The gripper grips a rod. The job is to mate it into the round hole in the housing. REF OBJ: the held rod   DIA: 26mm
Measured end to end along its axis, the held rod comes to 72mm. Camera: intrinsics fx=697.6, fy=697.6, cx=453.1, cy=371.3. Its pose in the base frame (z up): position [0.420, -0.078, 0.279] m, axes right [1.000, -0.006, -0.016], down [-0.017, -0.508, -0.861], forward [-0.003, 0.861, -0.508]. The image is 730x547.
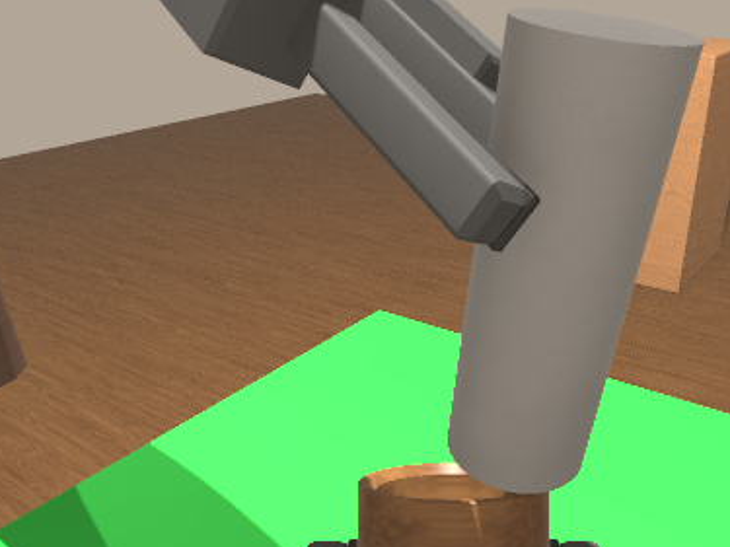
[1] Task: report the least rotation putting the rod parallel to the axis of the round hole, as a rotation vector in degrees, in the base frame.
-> [-31, -6, 4]
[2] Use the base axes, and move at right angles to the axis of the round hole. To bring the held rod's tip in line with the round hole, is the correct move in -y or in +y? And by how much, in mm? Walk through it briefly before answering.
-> Move right ≈ -11.9 mm, along [1.00, -0.04, 0.00]
Move away from the camera ≈ 7.0 mm, along [0.04, 0.88, -0.47]
y: -11.9 × -0.04 + 7.0 × 0.88 = 6.6 mm
Final answer: +y, 6.6 mm
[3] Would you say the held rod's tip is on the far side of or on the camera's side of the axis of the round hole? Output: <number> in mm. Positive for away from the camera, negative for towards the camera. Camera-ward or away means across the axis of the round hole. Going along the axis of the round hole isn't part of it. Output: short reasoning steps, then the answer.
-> Tip at (514, 445), round hole at (453, 479)
Gap along the axis ≈ 8.1 mm
Pushed straight in, it lands at (514, 487)
Its miss has a component of 7.5 px towards the camera
Scale that way ≈ 1.07 px/mm
Offset = 7.5 / 1.07 = 7.0 mm
Final answer: -7.0
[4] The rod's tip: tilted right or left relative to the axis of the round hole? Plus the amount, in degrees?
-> left, 8 degrees
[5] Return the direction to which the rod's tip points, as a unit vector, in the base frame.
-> [-0.13, 0.06, -0.99]
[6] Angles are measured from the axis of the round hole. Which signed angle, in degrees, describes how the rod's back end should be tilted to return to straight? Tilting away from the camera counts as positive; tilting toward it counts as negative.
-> +31°
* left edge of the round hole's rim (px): (376, 478)
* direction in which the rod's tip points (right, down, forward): [-0.12, 0.82, 0.55]
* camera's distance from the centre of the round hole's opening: 14.2 cm
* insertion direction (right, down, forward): [0.00, 1.00, 0.05]
